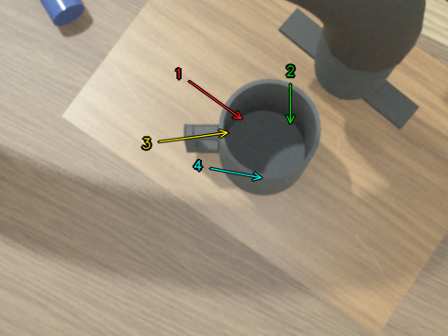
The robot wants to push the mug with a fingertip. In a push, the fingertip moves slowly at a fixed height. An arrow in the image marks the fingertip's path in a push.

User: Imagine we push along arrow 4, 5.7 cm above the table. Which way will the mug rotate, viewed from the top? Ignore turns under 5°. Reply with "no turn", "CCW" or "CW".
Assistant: CCW

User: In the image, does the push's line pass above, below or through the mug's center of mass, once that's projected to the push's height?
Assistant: Below it

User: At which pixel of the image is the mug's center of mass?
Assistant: (258, 142)

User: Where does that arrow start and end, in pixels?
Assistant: From (210, 168) to (260, 177)
